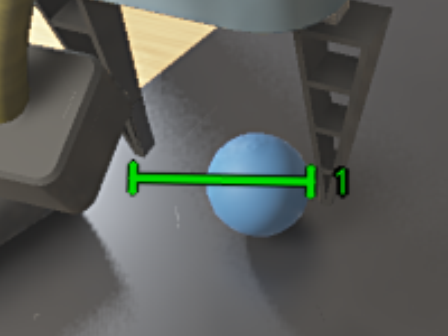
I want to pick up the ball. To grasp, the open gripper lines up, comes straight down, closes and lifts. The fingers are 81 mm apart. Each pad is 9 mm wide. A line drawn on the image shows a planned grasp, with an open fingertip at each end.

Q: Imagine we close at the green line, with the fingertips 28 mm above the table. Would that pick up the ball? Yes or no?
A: Yes
